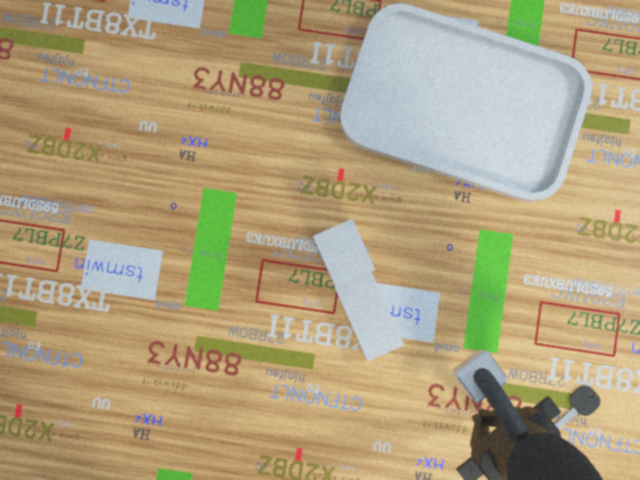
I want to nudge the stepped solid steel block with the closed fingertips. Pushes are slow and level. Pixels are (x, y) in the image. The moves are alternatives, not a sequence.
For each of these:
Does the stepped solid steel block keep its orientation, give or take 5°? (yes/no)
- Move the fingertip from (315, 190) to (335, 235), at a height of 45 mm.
yes
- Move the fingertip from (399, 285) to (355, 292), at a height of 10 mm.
no
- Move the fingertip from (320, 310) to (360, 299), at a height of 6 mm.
no
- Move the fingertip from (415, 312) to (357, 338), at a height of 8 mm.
no
